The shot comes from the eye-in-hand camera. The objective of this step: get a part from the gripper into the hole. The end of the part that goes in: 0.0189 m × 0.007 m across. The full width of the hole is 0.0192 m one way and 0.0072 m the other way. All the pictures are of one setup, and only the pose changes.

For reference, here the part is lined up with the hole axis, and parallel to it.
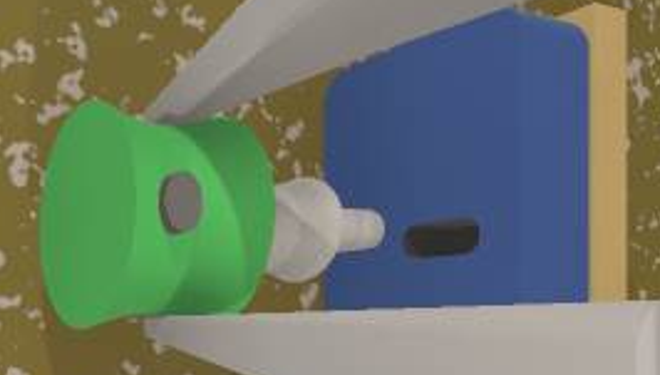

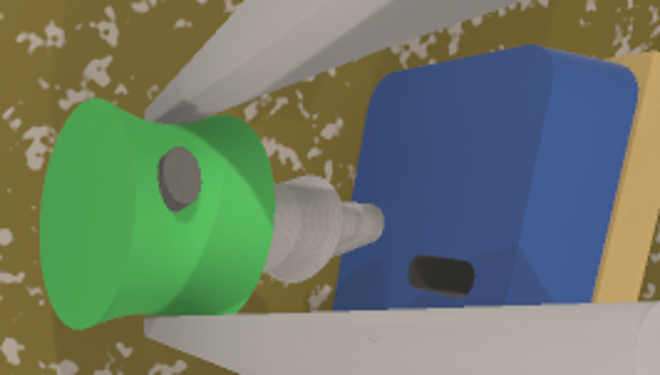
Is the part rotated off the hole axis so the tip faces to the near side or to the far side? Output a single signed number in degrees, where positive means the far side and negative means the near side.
+8
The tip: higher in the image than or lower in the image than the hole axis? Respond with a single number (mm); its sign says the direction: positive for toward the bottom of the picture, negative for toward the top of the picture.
-5.9
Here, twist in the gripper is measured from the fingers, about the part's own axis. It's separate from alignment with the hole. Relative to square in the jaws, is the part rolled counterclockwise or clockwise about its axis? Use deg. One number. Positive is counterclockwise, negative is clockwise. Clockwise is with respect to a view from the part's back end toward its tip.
+11
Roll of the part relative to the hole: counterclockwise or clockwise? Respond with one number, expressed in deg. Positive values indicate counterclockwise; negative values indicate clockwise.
+22
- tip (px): (349,233)
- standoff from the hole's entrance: 22.2 mm

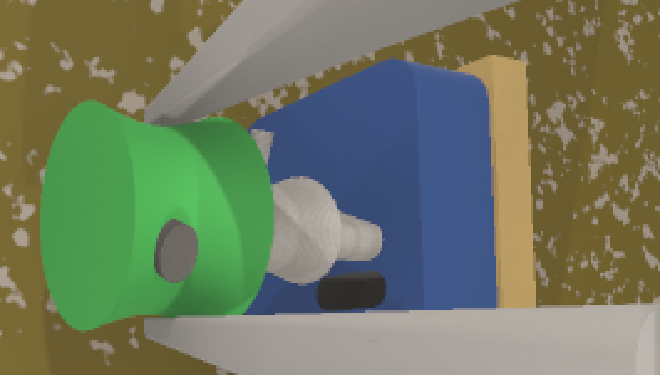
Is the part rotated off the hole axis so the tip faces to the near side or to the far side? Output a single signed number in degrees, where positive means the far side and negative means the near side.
-2
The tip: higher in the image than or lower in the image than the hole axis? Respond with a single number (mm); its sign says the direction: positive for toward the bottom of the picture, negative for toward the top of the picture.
-11.2
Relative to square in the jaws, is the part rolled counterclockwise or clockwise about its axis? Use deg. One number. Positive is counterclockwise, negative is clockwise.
-21
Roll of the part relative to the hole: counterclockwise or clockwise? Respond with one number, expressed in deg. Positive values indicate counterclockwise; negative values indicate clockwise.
-24
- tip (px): (349,233)
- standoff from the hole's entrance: 4.5 mm

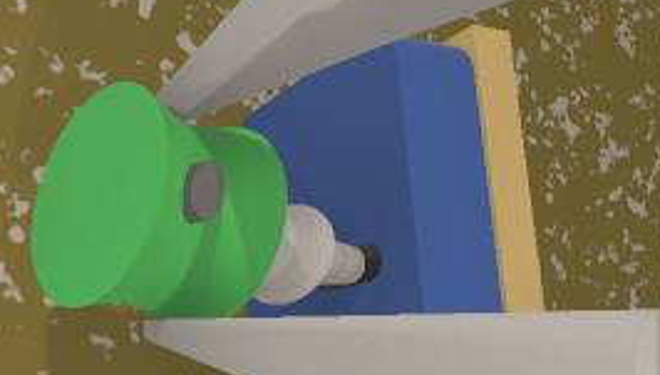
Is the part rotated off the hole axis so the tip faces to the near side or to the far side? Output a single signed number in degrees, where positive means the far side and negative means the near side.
+8
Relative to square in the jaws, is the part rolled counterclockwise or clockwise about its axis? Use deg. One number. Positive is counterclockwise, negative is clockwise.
-1
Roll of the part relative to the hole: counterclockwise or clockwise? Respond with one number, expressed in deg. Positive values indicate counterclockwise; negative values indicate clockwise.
-8
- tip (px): (327,268)
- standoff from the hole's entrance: 2.9 mm
